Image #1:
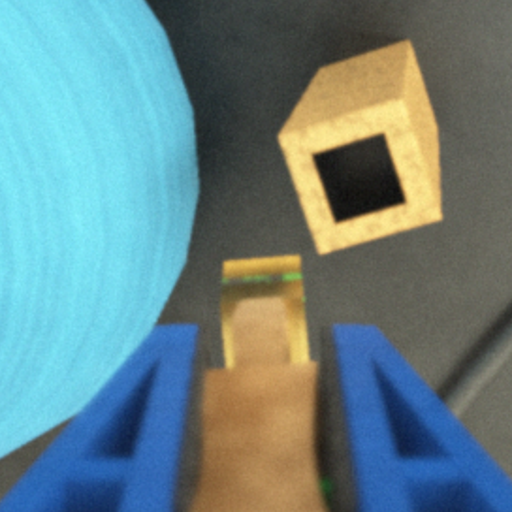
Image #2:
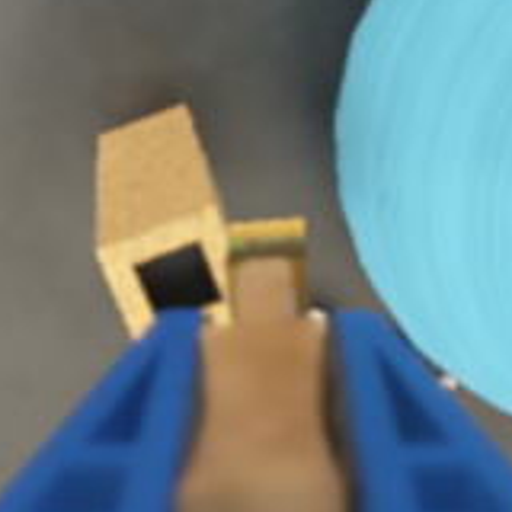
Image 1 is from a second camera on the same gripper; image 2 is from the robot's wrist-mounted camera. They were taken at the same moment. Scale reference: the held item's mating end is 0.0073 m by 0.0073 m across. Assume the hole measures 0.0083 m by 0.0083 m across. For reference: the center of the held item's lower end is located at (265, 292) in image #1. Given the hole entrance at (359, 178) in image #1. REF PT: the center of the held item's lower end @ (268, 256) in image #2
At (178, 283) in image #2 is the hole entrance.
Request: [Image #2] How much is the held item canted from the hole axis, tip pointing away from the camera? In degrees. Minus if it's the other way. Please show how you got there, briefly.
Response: If it were straight, the held item would be seen about 23° from end-on
It's seen about 20° from end-on
Its tail end leans 23 - 20 = 3° toward the camera, so its tip points away from the camera
Final answer: 3
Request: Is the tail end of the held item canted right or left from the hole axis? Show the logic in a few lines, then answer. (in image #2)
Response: Tip at (268, 256)
30 mm back along its center line: (269, 403)
If it were straight, that would be at (328, 408)
The difference has a component of 56.5 px left
At about 14.04 px/mm, that's 56.5 / 14.04 = 4.0 mm
Its tail end leans asin(4.0 / 30) = 8° that way, so its tip points right
Final answer: left
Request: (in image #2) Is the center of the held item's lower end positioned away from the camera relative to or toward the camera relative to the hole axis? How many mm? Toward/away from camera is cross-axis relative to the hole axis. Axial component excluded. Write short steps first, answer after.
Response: Image #2: tip at (268, 256), hole at (178, 283)
Image #1: tip at (265, 292), hole at (359, 178)
Let g be the gap along the axis, d the offset away from image #2's camera, and s the offset to the right in image #2
s ≈ 9.8 mm
In image #2 it looks -1.1 mm out along the axis: 0.39 g + 0.92 d - 0.09 s = -1.1
In image #1 it looks 12.9 mm out along the axis: 0.26 g - 0.88 d + 0.41 s = 12.9
Solving: g = 13.7 mm, d = -6.0 mm
Final answer: toward, 6.0 mm
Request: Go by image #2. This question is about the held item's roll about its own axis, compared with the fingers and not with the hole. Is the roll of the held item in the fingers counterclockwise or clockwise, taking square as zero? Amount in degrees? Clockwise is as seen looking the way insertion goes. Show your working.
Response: Across its tip, its midline runs from (231, 259) to (306, 253)
Square in the fingers, that would run from (231, 256) to (306, 256)
So it's rolled about 5° counterclockwise
Final answer: counterclockwise, 5°
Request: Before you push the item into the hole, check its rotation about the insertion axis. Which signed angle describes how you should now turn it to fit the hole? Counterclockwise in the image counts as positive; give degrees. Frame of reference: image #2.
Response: +14°
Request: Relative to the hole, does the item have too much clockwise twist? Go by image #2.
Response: Yes.
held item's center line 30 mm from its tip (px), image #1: (265, 448)
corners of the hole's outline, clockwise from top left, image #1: (310, 153), (384, 131), (408, 203), (334, 225)
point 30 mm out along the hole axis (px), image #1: (336, 271)
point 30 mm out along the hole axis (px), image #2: (201, 420)
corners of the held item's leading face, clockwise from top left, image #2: (228, 224), (303, 217), (308, 287), (235, 293)
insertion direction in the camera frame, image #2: [-0.14, -0.28, 0.95]
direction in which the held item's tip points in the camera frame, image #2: [0.00, -0.26, 0.96]
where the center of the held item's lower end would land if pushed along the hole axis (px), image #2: (251, 210)
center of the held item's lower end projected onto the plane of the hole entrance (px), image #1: (283, 248)
